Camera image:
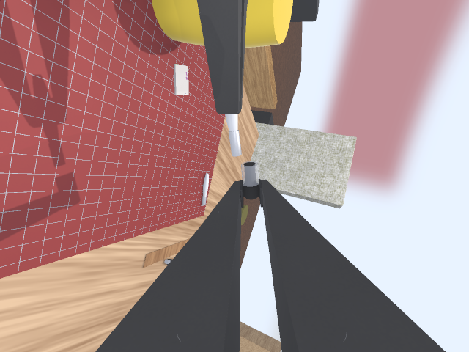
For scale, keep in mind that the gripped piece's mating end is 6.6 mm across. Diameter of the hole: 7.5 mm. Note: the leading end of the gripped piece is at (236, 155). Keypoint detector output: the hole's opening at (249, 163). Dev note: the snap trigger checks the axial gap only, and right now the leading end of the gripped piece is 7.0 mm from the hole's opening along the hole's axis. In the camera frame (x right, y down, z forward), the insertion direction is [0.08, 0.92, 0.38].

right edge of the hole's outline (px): (255, 163)
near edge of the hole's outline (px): (249, 165)
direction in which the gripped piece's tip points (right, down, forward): [0.13, 0.92, 0.37]
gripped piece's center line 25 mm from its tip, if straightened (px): (233, 116)
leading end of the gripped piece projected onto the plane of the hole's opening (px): (237, 165)
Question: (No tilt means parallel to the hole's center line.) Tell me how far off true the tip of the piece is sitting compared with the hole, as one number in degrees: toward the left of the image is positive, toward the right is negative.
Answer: -2.8°
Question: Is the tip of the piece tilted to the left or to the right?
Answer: The tip is tilted to the right.
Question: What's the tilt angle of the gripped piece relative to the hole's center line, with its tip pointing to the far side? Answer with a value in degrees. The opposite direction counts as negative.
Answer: -0.6
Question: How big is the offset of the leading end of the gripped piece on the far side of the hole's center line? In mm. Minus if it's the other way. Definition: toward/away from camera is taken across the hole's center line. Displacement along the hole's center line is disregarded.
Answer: 0
